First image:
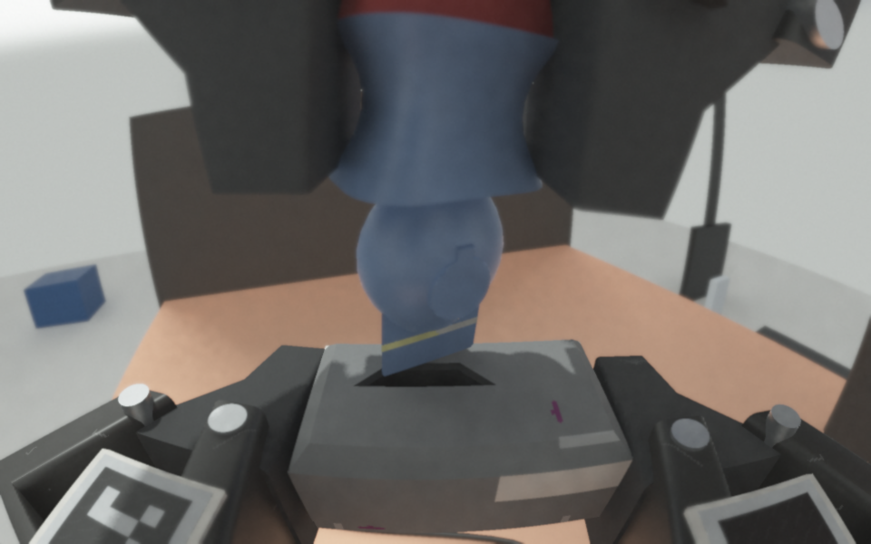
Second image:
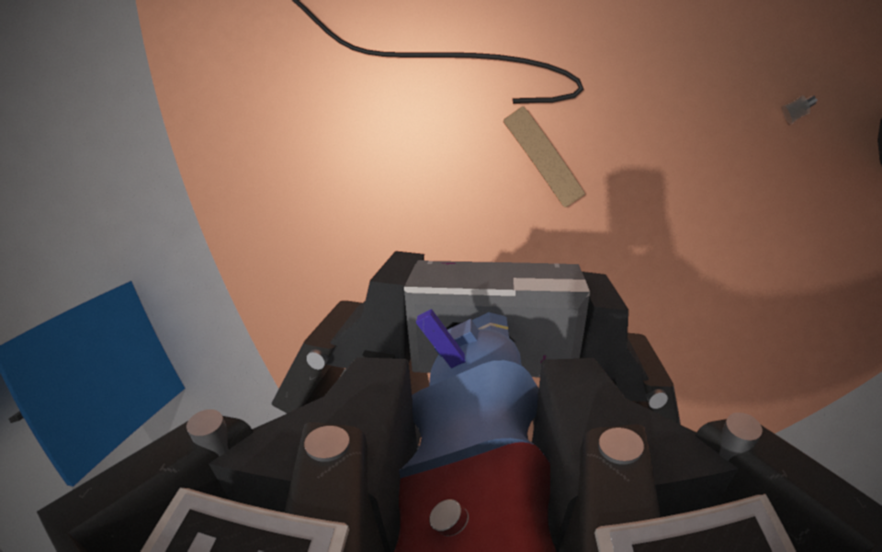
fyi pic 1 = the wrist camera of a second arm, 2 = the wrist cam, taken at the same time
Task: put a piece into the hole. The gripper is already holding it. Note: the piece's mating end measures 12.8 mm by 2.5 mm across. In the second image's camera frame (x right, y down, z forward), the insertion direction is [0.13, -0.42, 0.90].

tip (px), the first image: [425, 355]
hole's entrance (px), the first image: [424, 374]
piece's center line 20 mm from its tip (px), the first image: [436, 201]
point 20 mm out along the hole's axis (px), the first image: [421, 217]
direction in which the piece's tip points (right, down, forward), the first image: [-0.08, 0.87, 0.48]
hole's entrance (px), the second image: [474, 331]
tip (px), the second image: [474, 324]
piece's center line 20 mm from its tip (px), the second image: [474, 395]
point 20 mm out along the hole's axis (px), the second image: [465, 398]
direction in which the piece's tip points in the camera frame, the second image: [0.06, -0.44, 0.89]
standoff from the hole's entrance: 1 mm
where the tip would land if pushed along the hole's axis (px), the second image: [474, 321]
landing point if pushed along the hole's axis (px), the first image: [425, 362]
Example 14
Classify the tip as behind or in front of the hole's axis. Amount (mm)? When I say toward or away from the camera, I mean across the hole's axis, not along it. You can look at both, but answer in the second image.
2 mm in front
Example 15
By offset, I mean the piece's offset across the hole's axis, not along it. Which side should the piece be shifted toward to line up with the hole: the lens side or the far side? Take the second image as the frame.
the far side
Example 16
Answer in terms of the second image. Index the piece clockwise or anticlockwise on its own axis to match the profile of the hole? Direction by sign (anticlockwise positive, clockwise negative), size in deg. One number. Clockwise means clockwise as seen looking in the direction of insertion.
-30
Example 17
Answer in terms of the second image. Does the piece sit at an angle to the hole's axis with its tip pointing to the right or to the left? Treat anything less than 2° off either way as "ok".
left
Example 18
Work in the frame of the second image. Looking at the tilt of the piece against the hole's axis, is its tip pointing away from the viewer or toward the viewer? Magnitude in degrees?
1° toward
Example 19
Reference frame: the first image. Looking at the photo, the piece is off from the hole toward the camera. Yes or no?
No
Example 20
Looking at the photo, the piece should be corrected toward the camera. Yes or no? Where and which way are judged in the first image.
Yes
